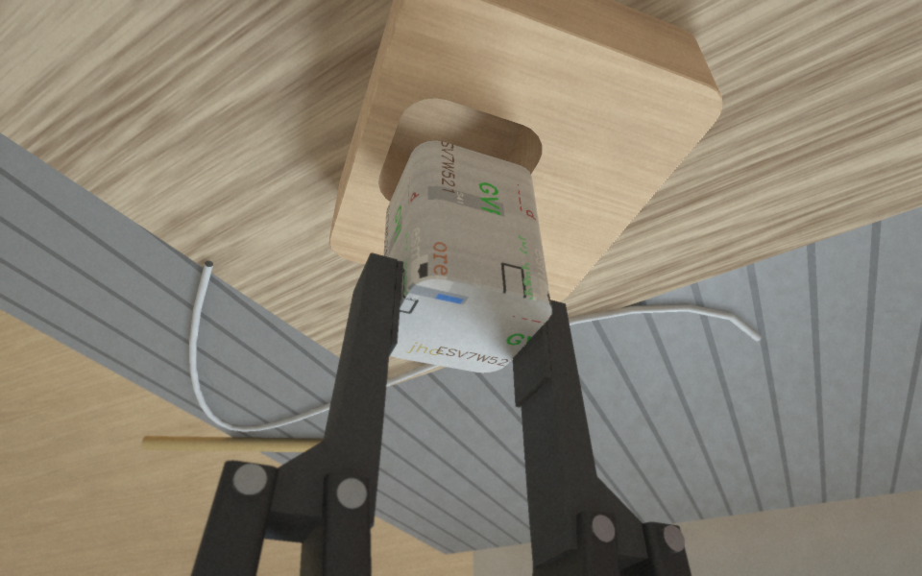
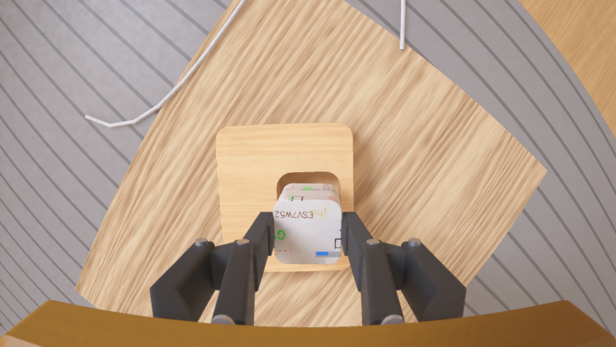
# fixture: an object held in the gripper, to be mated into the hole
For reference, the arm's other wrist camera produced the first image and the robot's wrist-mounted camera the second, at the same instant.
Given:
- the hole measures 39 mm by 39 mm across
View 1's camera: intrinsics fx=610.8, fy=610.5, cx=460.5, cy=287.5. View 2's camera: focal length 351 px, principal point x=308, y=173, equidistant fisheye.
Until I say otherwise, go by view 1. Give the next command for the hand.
It's lined up and straight, so push it straight in.
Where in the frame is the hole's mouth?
x=458, y=169
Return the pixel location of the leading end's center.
x=457, y=197
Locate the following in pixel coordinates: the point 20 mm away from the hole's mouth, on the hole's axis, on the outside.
x=457, y=221
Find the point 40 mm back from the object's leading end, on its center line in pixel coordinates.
x=462, y=325
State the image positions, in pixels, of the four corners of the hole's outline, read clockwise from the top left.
x=410, y=88, x=555, y=135, x=495, y=232, x=370, y=199
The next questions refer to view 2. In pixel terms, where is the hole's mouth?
x=309, y=203
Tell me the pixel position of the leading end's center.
x=310, y=210
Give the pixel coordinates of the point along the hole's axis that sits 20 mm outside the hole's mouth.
x=309, y=212
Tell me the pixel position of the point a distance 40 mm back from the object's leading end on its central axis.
x=307, y=232
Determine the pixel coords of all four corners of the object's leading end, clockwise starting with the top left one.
x=283, y=183, x=337, y=184, x=336, y=235, x=284, y=235
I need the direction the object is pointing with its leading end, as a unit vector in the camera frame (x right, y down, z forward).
[0.03, -0.16, 0.99]
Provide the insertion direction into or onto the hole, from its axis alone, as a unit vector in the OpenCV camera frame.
[0.00, -0.16, 0.99]
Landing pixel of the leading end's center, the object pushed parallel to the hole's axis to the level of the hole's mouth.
x=310, y=205
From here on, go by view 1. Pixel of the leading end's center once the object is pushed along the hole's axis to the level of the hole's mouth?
x=457, y=165
